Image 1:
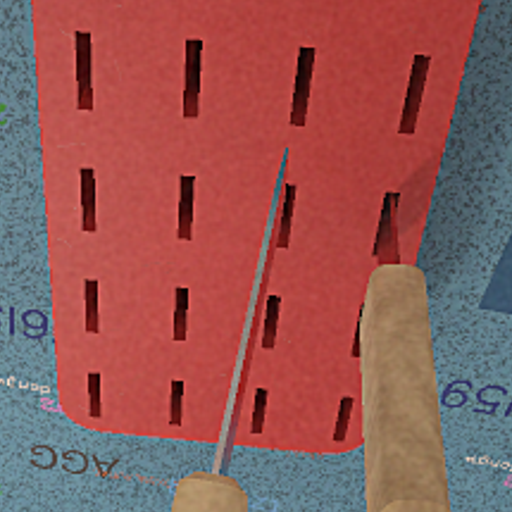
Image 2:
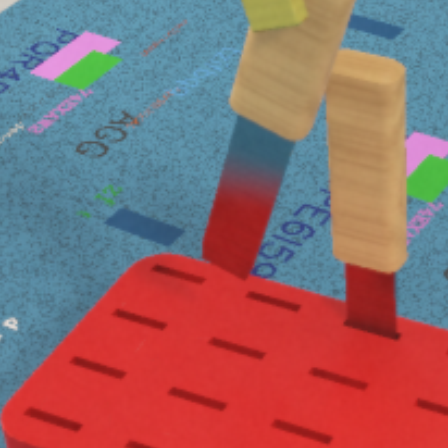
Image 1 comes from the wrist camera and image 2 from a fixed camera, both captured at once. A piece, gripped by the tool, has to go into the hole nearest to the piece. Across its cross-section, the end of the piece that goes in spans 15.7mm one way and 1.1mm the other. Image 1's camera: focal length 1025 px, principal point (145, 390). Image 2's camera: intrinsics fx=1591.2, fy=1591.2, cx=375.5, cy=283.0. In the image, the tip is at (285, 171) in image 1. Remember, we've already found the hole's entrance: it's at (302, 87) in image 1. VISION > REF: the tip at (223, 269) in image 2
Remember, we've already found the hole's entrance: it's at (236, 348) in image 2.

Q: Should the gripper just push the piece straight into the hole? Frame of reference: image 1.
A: No. Swing the piece's rear end 8.1° right and 19.9° to the near side, pivoting on its tip. Shift the piece 3 mm right. Then push it straight in.
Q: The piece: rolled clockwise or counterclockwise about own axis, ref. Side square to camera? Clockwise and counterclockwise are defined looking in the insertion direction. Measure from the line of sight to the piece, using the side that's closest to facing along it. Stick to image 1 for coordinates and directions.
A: Counterclockwise
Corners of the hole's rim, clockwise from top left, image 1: (299, 46), (315, 47), (304, 126), (289, 125)
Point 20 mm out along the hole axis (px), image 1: (300, 138)
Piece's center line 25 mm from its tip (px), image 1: (260, 284)
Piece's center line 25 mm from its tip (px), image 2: (240, 214)
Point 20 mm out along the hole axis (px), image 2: (231, 295)
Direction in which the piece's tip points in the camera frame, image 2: [-0.25, 0.57, 0.79]
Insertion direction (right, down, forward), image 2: [0.02, 0.77, 0.64]
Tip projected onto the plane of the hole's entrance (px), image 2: (232, 354)
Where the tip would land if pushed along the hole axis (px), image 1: (289, 87)
